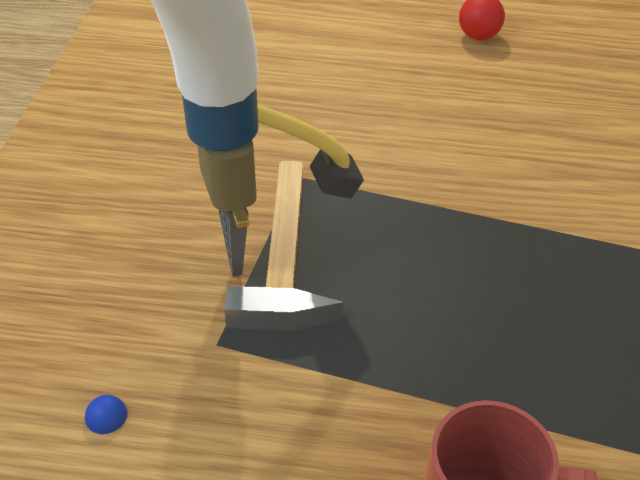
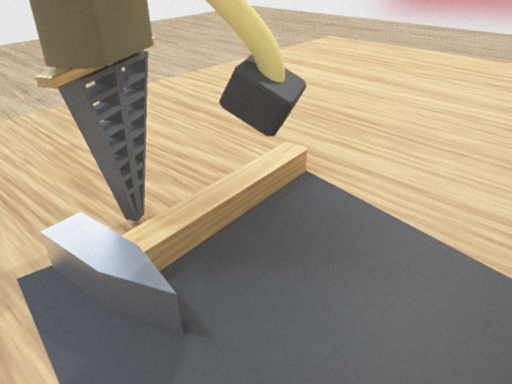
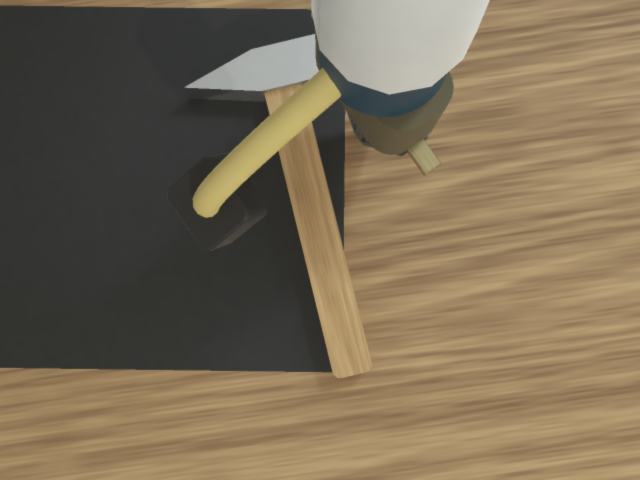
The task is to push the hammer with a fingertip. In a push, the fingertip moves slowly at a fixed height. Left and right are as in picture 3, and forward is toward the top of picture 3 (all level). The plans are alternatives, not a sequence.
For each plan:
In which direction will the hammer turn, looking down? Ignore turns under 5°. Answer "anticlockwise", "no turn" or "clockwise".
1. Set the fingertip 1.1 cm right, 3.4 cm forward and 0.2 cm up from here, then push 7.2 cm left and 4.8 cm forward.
anticlockwise
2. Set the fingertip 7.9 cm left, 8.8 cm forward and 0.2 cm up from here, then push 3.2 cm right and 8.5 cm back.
anticlockwise
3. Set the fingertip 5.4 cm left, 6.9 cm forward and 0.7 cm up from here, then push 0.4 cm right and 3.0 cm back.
no turn
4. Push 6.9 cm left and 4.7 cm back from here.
clockwise
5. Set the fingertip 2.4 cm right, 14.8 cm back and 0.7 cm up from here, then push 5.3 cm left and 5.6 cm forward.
clockwise
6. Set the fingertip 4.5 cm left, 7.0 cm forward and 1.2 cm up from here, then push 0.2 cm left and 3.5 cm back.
no turn
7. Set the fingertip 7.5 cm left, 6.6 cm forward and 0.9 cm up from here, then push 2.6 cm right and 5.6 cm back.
anticlockwise
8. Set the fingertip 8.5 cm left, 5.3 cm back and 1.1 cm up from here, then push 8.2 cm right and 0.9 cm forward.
anticlockwise
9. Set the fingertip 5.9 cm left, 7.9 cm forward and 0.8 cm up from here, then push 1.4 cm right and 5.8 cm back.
no turn
